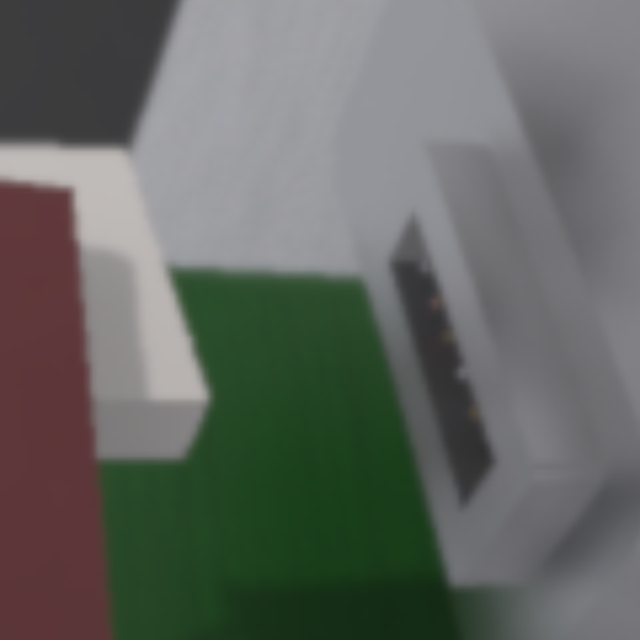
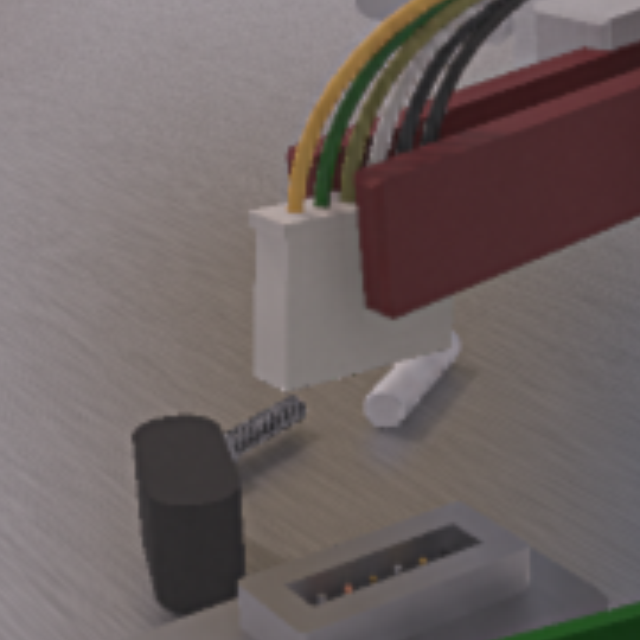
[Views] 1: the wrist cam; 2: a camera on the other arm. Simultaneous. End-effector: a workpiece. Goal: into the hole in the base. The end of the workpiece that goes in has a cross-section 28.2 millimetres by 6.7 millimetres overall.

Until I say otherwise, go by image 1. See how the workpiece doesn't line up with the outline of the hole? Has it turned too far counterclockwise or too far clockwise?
counterclockwise

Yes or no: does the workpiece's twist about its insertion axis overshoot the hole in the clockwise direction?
No

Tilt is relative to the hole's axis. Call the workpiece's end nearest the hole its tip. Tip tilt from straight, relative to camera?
3° away from the camera.

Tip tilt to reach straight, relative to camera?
3° toward the camera.

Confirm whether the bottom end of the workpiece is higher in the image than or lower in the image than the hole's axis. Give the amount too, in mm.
4.0 mm higher

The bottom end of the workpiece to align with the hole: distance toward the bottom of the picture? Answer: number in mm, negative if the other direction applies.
4.0

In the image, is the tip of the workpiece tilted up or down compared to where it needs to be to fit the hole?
up

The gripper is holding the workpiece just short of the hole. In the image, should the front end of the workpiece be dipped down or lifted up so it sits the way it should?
down

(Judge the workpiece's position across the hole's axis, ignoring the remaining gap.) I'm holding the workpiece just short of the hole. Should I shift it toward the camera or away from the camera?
I should shift it away from the camera.

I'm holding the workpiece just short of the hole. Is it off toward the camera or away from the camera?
It's off toward the camera.

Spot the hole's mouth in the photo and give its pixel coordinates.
[438, 354]

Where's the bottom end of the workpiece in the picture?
[156, 296]

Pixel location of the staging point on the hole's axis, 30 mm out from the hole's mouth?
[108, 342]

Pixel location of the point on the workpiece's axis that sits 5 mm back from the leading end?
[96, 295]

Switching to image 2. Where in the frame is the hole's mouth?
[385, 563]

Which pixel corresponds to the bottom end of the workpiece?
[355, 363]

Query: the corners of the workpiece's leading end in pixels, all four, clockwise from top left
[254, 378], [418, 335], [450, 349], [285, 393]

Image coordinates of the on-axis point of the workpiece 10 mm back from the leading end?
[357, 292]

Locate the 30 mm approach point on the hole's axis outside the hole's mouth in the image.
[381, 363]

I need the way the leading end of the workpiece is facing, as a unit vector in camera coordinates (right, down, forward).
[-0.02, 0.91, 0.41]

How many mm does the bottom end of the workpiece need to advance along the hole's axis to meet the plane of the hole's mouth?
27.7 mm

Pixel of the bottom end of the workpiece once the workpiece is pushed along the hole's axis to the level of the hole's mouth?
[360, 544]

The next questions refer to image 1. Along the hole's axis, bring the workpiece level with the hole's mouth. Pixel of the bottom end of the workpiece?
[466, 309]

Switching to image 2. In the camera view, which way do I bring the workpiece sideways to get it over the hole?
To the right

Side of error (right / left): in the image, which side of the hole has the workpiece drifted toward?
Left
